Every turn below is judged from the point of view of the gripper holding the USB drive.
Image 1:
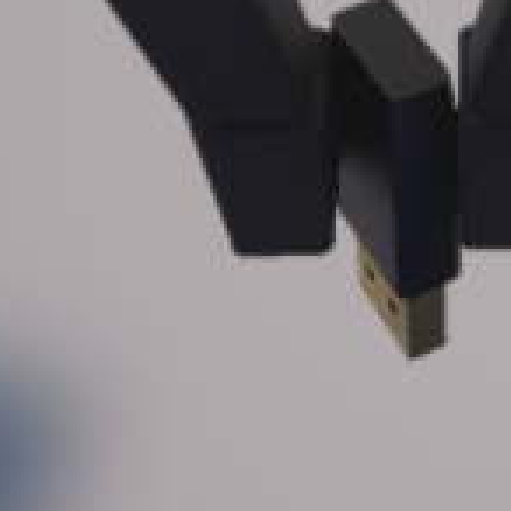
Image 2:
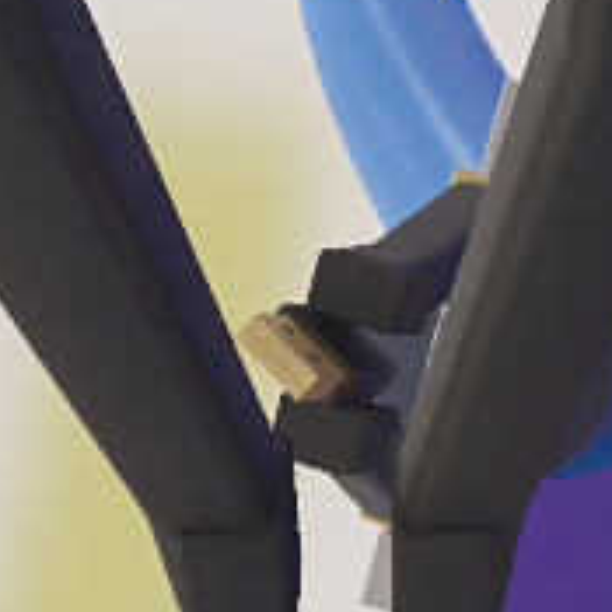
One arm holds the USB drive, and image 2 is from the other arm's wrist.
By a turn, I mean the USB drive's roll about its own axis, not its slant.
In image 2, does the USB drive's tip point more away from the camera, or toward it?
toward
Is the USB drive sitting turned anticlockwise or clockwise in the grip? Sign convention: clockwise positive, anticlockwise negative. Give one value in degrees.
-28
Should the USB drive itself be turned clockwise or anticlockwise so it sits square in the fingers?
clockwise
